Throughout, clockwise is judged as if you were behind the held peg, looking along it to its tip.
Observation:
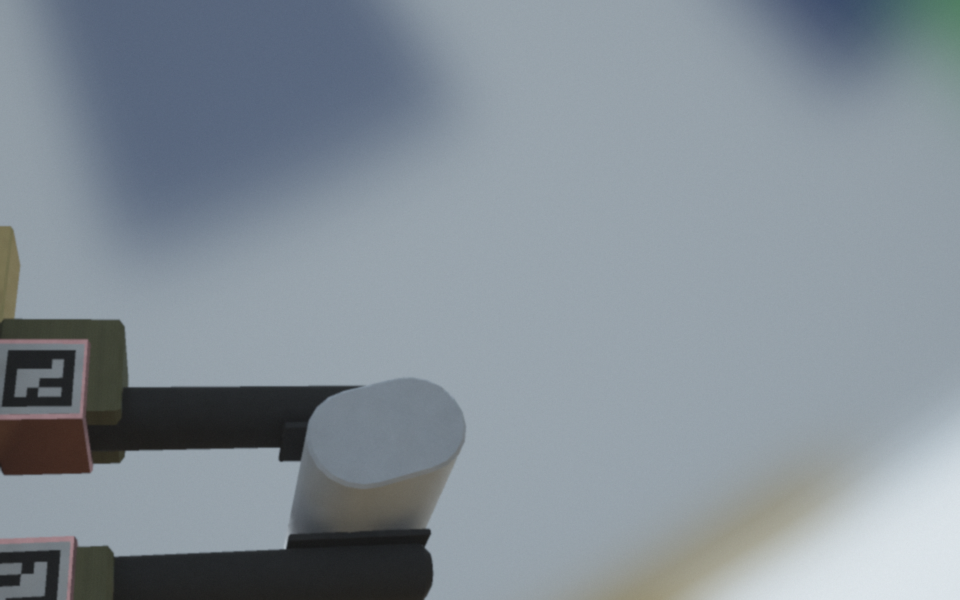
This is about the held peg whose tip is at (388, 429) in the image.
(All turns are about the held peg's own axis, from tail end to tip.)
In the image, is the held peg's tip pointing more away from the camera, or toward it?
Toward

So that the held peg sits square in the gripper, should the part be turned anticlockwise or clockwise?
Anticlockwise
